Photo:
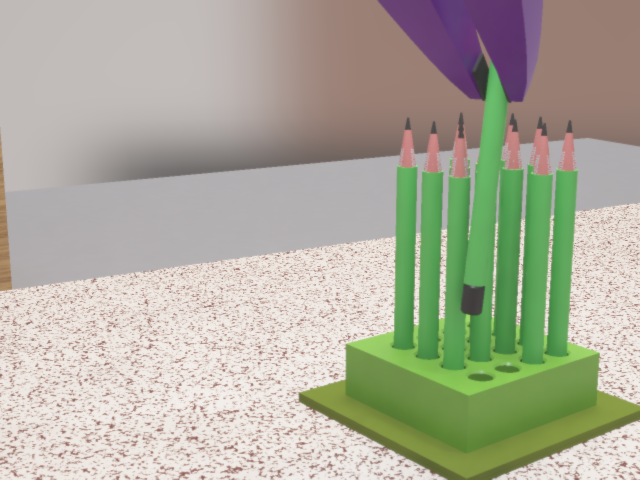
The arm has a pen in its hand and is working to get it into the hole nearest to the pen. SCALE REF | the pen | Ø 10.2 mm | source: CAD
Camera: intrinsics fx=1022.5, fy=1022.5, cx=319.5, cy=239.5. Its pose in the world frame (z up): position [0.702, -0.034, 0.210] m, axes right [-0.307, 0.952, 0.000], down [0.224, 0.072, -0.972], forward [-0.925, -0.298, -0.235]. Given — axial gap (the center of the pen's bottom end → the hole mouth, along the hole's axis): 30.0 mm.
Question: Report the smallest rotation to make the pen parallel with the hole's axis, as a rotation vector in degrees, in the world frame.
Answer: [4, 4, 0]
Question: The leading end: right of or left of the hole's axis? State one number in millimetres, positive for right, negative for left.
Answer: -5.7
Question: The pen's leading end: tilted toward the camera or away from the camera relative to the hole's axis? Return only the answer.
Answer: Toward
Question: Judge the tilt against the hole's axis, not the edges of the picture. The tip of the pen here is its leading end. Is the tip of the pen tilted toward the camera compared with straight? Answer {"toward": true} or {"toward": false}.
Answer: {"toward": true}
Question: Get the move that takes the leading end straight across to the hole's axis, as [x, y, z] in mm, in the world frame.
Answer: [2.0, 6.0, 0.0]
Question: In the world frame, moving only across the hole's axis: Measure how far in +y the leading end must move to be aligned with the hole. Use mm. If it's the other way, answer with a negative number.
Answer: 6.0
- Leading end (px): (470, 313)
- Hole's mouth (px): (480, 375)
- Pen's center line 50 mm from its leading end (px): (483, 208)
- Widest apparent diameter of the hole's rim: 26 px
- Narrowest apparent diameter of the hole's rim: 9 px
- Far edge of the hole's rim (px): (480, 371)
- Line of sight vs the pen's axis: 76°
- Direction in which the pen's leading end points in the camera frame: [-0.09, 0.98, 0.19]
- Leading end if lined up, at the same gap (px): (483, 315)
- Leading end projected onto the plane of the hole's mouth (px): (468, 373)
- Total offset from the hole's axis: 6.4 mm
